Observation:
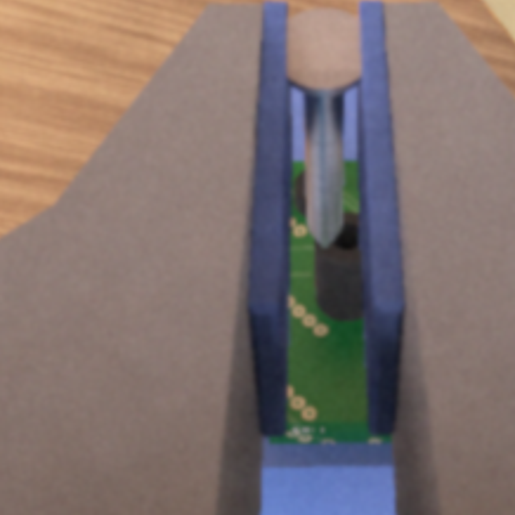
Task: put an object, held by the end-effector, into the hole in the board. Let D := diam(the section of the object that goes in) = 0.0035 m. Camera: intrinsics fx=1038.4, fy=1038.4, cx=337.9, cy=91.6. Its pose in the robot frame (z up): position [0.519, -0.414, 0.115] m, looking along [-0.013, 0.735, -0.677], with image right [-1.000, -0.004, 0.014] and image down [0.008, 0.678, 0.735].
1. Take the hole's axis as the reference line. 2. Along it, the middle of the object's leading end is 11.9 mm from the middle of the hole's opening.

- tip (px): (324, 246)
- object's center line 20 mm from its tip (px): (324, 148)
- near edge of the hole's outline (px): (346, 250)
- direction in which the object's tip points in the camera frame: [-0.01, 0.55, 0.83]
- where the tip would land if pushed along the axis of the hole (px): (325, 306)
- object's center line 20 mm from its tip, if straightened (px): (323, 119)
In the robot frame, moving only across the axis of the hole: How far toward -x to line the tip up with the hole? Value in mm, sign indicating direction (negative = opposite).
2.6
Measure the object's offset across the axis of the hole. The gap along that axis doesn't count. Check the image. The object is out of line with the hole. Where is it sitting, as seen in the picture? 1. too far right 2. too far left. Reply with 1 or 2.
2
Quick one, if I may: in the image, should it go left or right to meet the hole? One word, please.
right
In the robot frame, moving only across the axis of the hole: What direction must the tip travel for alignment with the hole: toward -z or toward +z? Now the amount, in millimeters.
9.4 mm -z
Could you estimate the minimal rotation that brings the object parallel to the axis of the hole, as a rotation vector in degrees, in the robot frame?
[9, 0, 0]
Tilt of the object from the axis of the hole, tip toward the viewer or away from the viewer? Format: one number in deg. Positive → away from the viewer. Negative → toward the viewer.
9
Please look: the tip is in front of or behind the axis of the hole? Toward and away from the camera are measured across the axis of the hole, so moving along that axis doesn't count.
in front
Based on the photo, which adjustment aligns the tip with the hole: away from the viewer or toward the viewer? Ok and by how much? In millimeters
9.5 mm away
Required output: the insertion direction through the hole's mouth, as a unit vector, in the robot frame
[0.00, 1.00, 0.00]
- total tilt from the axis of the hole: 9°
